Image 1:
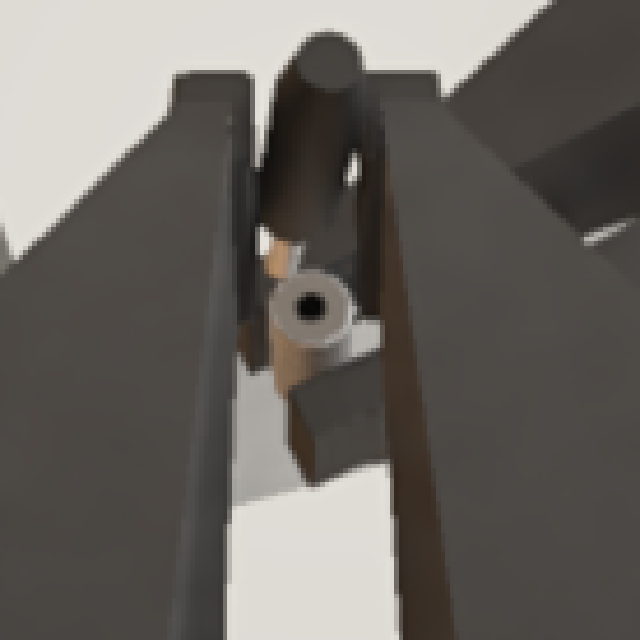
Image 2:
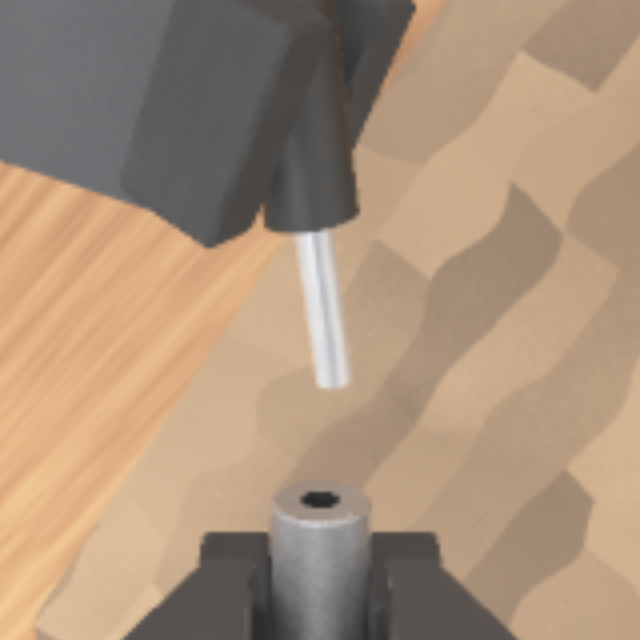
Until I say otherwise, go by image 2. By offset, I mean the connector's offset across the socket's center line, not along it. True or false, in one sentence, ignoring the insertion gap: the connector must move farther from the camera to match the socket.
False, it must not move farther from the camera.
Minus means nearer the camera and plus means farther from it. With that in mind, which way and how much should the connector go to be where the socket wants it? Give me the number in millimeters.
-3.3 mm
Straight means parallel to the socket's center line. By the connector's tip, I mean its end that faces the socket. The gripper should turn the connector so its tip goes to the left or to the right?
So the tip goes to the left.
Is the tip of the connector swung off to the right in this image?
Yes.
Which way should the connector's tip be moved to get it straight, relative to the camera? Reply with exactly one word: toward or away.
toward
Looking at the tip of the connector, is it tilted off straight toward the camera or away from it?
Away
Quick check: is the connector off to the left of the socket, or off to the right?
It's off to the right.
